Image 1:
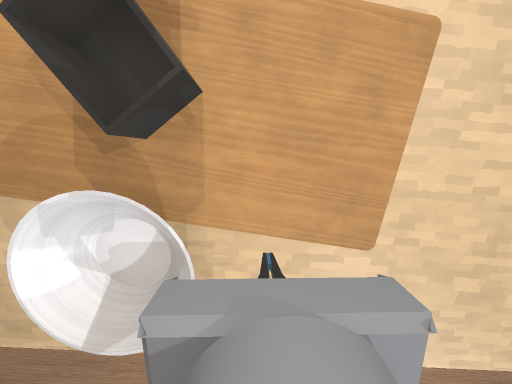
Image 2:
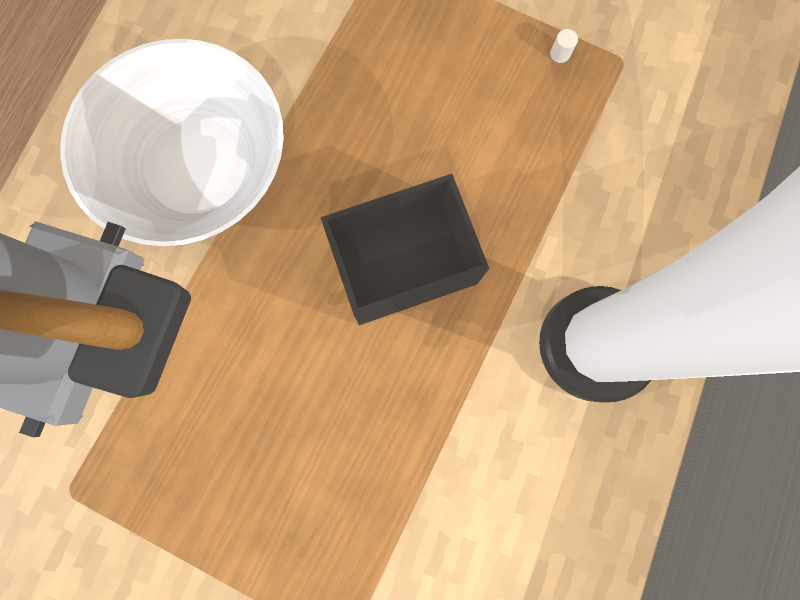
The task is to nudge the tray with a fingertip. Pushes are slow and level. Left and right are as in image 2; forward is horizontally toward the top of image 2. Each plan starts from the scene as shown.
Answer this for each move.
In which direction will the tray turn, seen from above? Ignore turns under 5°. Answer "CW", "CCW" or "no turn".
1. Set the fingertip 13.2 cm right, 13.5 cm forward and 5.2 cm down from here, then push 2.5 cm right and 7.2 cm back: CCW
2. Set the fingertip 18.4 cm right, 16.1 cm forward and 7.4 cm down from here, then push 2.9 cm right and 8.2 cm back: CW
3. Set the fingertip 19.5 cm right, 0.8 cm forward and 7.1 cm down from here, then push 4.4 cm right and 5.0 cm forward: CCW
